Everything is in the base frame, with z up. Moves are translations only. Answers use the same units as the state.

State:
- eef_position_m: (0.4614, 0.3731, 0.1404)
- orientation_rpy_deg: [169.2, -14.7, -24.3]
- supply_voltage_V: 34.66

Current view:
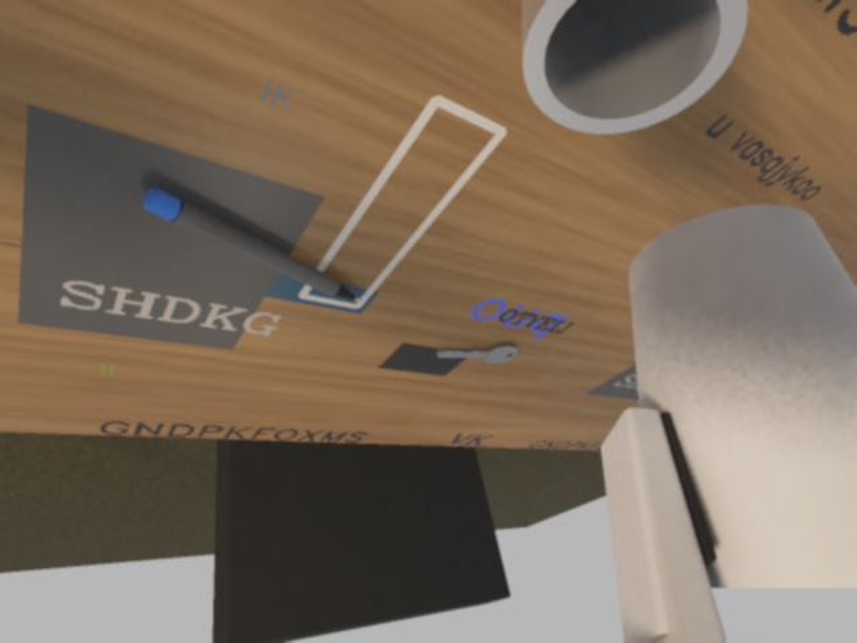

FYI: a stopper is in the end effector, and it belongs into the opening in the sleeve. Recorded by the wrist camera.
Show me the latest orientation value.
[169.2, -14.7, -24.3]
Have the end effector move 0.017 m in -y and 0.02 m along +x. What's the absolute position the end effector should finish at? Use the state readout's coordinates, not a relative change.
(0.4814, 0.3561, 0.1404)
